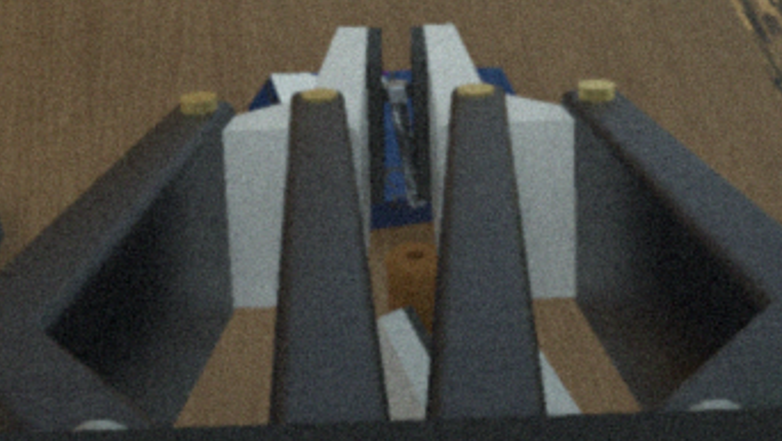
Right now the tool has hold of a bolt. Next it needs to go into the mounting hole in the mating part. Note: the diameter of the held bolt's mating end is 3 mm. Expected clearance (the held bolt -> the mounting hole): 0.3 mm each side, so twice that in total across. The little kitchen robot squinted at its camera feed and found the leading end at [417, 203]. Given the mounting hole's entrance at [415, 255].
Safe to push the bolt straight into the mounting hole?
Not yet. Tilt the bolt's back end 9° right and 6° closer to the camera, pivoting on its leading end. Shift the bolt 1 mm left and 21 mm farther from the camera. Then guide it straight in.
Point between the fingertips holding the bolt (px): [397, 91]
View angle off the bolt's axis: 69°
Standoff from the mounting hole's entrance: 22 mm
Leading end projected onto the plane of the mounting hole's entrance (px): [420, 318]
